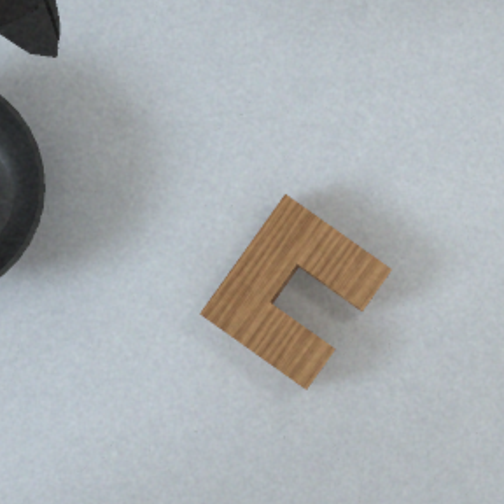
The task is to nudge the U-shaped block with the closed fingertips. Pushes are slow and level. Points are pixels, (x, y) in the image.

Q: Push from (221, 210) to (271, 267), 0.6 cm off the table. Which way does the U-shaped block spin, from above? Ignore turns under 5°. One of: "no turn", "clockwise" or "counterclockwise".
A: no turn
